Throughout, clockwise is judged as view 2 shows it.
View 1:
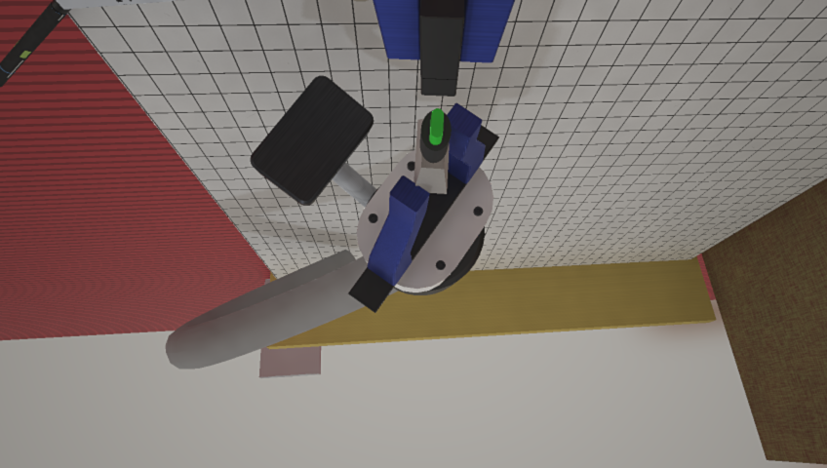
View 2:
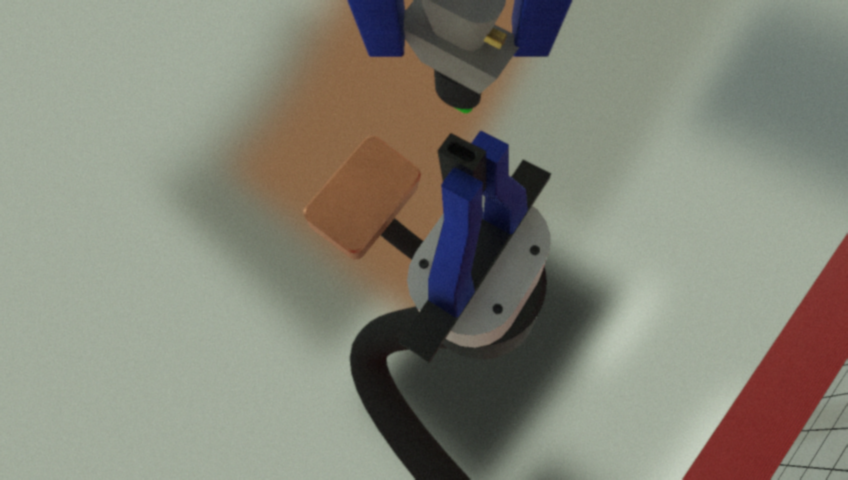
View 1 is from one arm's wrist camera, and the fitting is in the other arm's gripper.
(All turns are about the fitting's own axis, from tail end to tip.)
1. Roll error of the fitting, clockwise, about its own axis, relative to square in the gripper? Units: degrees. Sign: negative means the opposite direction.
+32

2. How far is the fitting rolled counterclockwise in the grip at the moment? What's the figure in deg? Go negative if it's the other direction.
-32
